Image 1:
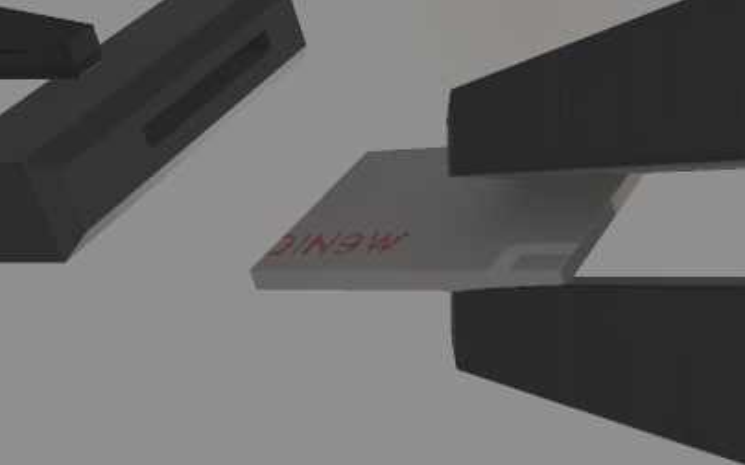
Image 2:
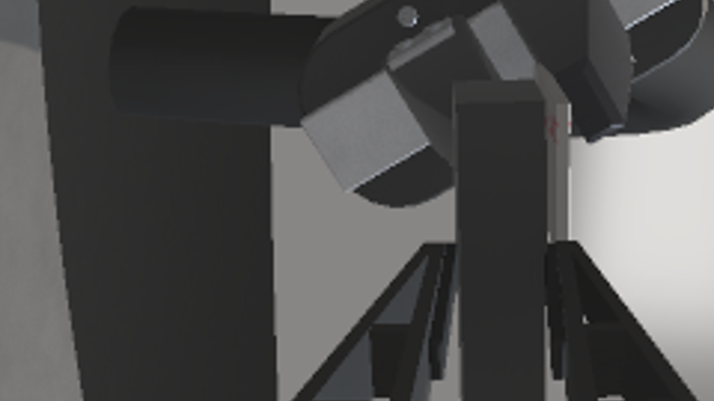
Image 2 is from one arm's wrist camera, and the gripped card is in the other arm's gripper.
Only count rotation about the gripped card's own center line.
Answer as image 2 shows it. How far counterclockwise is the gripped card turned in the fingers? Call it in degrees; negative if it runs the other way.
-30
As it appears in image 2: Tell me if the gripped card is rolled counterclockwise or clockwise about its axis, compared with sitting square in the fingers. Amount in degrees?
Clockwise, 30°
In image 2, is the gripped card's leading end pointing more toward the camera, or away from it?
Toward
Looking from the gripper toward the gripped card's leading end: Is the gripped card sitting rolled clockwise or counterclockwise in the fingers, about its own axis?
Counterclockwise
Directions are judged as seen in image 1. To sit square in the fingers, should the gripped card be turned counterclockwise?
No
